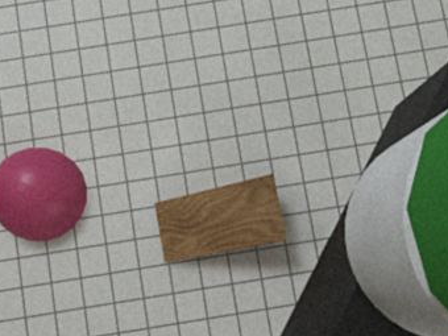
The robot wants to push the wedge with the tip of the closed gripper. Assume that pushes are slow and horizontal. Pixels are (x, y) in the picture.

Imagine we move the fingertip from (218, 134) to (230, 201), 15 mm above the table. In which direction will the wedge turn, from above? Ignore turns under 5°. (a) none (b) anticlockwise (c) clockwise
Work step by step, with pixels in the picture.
In the picture, it goes mostly down.
The center of mass is at (232, 218).
The push's line passes through the center of mass.
Pushing down, through the center of mass, slides it with almost no turn.
Answer: a
